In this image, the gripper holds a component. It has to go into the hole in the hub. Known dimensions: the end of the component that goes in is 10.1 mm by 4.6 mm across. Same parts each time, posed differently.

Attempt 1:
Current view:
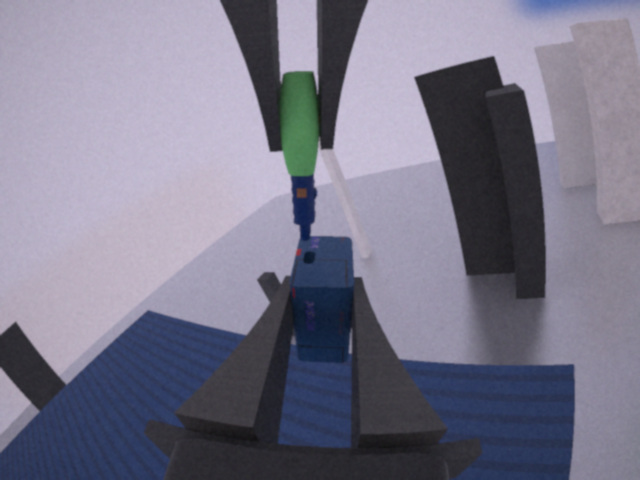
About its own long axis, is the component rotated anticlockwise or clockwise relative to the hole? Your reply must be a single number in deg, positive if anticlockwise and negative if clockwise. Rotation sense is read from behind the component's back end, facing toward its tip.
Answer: +1
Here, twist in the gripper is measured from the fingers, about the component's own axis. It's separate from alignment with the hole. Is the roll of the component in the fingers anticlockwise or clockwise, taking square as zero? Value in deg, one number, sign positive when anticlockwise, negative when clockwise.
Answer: -6
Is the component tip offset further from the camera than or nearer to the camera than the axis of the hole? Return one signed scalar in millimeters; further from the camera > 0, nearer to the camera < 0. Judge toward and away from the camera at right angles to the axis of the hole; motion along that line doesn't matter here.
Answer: +1.7
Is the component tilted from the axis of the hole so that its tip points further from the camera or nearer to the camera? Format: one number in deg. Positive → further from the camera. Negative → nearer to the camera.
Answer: +5
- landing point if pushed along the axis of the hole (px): [306, 255]
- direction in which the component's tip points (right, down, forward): [0.02, 0.82, 0.57]

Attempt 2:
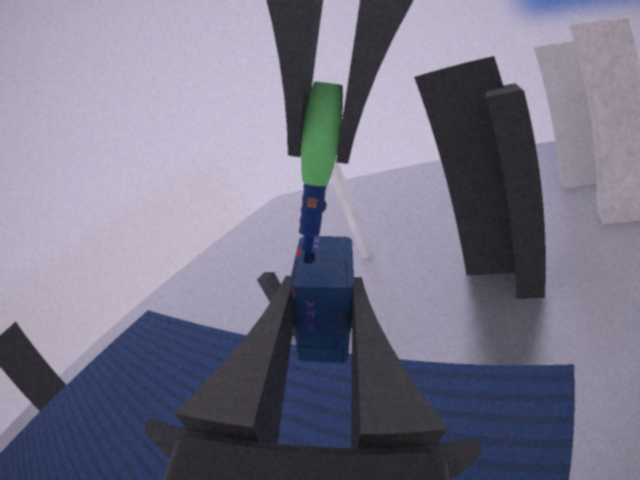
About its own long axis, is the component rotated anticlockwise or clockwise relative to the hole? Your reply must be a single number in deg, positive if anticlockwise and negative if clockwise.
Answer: -1
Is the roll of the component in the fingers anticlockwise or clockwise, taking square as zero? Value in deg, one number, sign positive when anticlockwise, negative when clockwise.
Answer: 0
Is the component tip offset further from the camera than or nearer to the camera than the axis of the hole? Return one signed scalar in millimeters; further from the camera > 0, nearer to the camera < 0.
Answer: -2.7
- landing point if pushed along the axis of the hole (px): [308, 260]
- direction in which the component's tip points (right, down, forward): [-0.12, 0.86, 0.50]

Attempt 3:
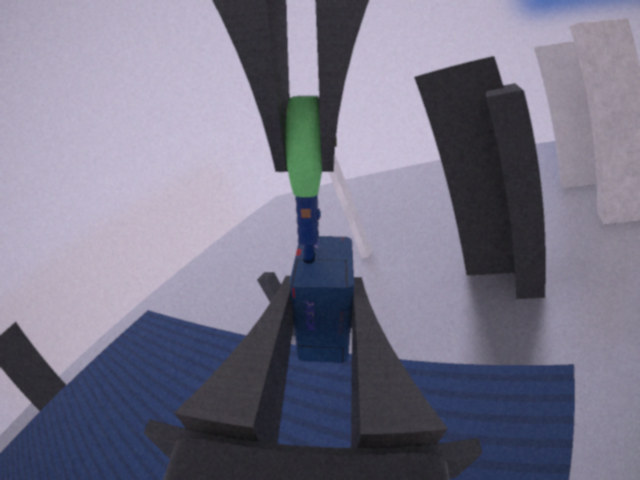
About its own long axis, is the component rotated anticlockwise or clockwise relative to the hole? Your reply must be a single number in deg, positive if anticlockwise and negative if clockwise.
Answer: 0
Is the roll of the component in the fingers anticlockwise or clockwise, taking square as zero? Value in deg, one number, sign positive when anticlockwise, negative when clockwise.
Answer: 0
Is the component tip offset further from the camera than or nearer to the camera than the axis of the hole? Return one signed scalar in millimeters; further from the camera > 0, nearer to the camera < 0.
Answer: 0.0
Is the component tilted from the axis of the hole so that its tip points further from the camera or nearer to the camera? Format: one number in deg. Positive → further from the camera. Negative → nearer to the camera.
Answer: 0
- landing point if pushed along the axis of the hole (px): [309, 257]
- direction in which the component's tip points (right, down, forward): [0.01, 0.86, 0.51]
